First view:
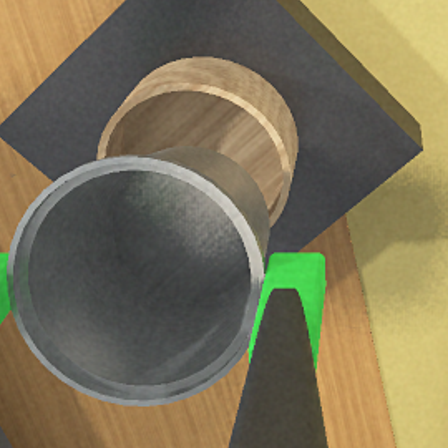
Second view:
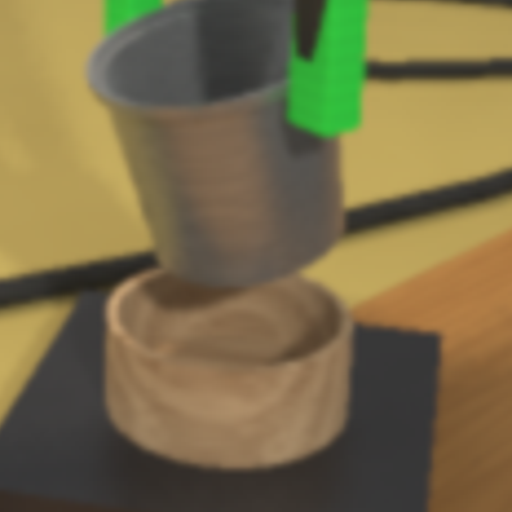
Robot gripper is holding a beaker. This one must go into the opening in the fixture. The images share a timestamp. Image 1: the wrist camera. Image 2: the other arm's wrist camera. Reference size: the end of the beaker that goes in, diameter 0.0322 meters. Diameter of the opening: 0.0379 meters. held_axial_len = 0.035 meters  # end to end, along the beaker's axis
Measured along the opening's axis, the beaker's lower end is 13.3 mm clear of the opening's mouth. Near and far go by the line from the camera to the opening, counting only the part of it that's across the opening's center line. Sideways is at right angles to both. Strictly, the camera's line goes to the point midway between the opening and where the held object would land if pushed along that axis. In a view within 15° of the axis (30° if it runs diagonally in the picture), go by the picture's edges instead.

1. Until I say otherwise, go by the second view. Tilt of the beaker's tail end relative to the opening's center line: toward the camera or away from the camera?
Toward

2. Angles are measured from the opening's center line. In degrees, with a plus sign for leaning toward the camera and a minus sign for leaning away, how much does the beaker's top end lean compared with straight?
+10°

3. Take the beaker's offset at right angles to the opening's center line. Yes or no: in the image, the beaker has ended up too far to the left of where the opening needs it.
No

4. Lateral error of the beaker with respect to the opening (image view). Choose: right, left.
Right

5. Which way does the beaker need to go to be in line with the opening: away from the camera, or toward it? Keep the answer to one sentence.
It needs to go toward the camera.

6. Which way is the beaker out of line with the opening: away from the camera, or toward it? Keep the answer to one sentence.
It is out of line away from the camera.

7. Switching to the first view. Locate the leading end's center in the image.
(189, 225)

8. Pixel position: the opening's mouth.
(193, 173)

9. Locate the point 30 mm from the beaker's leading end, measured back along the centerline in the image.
(145, 274)

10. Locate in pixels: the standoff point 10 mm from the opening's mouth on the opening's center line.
(183, 195)

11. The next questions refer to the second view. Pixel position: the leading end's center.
(249, 230)

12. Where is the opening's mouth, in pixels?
(229, 312)

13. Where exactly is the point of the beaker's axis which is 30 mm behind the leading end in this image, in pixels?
(217, 72)

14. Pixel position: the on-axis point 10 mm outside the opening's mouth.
(230, 258)

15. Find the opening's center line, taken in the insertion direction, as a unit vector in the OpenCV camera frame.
[-0.01, 0.95, 0.31]

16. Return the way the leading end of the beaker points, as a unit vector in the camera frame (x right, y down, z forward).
[0.20, 0.87, 0.44]

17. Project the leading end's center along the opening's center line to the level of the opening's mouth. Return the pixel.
(246, 302)

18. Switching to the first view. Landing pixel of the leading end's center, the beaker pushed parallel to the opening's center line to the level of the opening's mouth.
(202, 193)
